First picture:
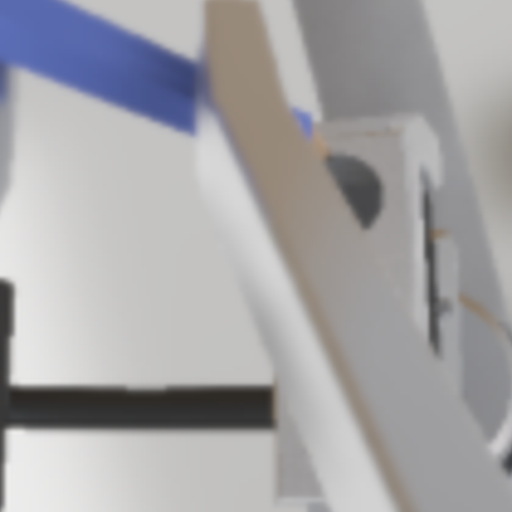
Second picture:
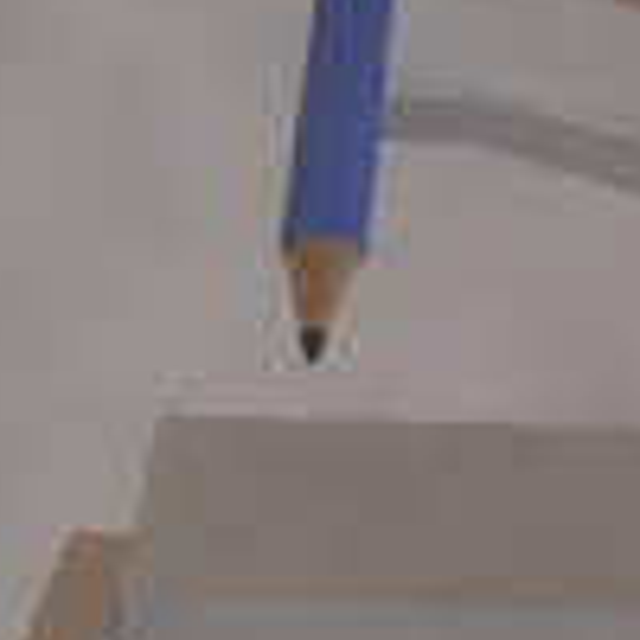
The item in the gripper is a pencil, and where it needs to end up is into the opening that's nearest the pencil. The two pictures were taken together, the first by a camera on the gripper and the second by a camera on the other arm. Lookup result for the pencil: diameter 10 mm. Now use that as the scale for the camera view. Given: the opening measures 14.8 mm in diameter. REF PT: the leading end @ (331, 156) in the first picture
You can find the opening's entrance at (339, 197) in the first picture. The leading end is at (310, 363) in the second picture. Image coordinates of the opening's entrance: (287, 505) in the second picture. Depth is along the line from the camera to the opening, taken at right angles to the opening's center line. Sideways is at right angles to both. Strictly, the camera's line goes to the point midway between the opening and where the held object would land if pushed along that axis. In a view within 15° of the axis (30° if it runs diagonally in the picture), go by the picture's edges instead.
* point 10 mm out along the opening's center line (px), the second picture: (297, 437)
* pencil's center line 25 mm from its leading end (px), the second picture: (332, 179)
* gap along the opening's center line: 24.8 mm
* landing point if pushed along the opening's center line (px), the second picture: (286, 523)
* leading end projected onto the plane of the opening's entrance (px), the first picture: (353, 194)

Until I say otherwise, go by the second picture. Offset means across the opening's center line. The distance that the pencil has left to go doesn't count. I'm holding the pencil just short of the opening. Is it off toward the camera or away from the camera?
It's off away from the camera.

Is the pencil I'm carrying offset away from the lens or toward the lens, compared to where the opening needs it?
It's offset away from the lens.

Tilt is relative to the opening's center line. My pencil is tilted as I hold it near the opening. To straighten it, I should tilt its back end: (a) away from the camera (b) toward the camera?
a

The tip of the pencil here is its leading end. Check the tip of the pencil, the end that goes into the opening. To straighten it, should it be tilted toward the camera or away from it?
Toward the camera

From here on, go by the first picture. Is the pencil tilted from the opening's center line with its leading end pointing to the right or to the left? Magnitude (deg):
18° right

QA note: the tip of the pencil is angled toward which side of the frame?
Right
